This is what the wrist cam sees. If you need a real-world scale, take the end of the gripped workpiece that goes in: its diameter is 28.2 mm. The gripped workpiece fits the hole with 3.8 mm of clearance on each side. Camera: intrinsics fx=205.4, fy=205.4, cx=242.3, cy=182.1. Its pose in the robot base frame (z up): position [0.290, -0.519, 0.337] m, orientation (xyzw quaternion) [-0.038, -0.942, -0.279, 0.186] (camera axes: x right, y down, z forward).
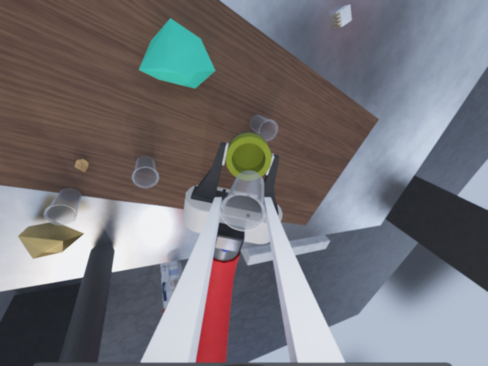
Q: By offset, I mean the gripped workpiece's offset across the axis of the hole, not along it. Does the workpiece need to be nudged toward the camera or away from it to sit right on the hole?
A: Toward it

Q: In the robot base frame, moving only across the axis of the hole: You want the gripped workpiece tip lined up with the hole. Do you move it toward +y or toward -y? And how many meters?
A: -y, 0.0147 m

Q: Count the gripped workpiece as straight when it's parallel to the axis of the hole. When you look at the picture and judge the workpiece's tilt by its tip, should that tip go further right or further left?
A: The tip should go further left.

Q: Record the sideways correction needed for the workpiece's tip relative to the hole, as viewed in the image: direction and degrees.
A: Left, 8.7°

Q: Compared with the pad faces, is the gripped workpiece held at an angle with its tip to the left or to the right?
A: right

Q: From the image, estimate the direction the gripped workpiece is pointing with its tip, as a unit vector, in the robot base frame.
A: [-0.50, 0.06, -0.86]

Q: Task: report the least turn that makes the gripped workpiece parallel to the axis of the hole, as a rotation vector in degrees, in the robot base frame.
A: [3, -8, -2]

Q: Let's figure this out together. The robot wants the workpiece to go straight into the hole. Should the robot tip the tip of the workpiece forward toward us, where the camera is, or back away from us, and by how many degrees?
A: Back away from us, 3.0 degrees.

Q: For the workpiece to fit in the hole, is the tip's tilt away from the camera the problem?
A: No

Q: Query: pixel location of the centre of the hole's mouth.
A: [248, 159]

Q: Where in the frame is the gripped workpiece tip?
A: [249, 183]

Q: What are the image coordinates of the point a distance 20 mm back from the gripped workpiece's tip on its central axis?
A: [247, 194]

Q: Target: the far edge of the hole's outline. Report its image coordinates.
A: [249, 175]

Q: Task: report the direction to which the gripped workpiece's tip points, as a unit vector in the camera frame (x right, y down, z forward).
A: [0.15, -0.48, 0.87]

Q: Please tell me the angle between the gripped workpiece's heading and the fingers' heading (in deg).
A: 9.2°

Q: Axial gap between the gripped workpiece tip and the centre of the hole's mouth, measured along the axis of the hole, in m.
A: Hard to tell at this size: about 0.0200 to 0.0430 m. A closer look would help.

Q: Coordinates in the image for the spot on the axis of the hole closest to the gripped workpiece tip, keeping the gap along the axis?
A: [249, 169]

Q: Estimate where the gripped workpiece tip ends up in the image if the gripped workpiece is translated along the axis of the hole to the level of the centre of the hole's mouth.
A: [248, 172]

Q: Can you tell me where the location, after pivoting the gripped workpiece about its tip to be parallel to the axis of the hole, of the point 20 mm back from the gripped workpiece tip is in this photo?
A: [250, 193]
